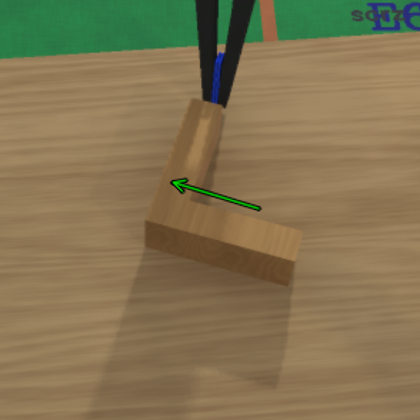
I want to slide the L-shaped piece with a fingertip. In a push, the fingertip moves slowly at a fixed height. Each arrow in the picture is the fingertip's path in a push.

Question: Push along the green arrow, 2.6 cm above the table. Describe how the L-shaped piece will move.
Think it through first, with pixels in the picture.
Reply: The push goes from [258, 208] to [173, 182].
In the picture, it goes mostly left.
The center of mass is at [206, 203]. Projected to the push's height, it's at [207, 193].
The push's line passes through the center of mass.
Pushing left, through the center of mass, slides it with almost no turn.
Answer: It slides along with almost no turn.
